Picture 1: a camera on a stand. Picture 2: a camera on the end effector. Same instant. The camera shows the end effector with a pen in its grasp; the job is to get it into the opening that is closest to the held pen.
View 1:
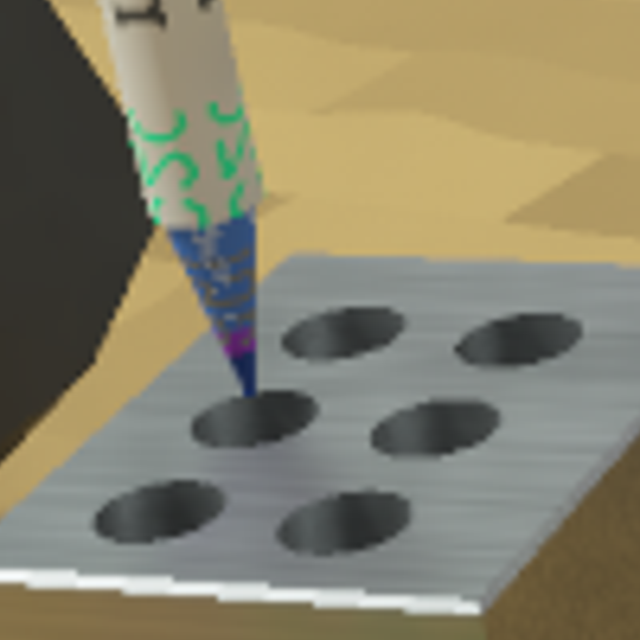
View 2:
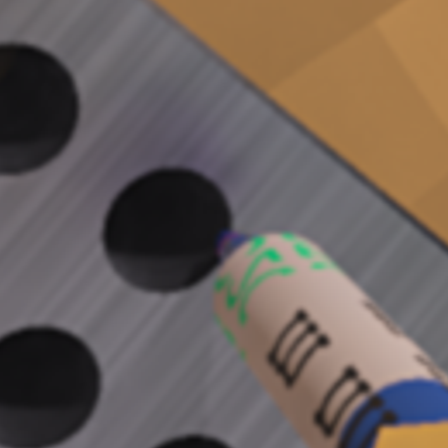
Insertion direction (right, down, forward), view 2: [-0.42, -0.20, 0.89]
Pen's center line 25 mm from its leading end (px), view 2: [290, 311]
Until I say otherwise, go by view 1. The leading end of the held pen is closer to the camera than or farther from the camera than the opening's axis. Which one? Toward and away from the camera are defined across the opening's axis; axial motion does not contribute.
Farther
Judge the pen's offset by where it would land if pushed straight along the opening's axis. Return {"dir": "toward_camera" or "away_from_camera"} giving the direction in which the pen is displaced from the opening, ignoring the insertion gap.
{"dir": "away_from_camera"}
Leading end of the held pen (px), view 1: [250, 394]
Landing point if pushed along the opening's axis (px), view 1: [251, 396]
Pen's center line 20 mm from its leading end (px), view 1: [206, 200]
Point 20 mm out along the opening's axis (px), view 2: [223, 295]
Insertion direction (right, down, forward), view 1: [0.14, 0.89, 0.43]
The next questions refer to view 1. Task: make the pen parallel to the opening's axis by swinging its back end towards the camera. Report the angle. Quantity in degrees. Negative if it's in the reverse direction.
-3
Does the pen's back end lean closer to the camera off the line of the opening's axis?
Yes
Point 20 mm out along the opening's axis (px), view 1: [214, 218]
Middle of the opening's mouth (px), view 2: [168, 230]
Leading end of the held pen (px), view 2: [225, 236]
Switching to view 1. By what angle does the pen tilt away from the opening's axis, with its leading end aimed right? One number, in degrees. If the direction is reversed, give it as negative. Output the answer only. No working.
1
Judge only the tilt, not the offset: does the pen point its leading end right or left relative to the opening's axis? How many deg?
1° right
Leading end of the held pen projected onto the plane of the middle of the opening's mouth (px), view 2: [224, 235]
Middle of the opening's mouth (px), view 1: [255, 419]
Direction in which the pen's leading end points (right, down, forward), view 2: [-0.38, -0.18, 0.91]
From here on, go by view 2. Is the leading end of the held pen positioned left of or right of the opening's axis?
Right
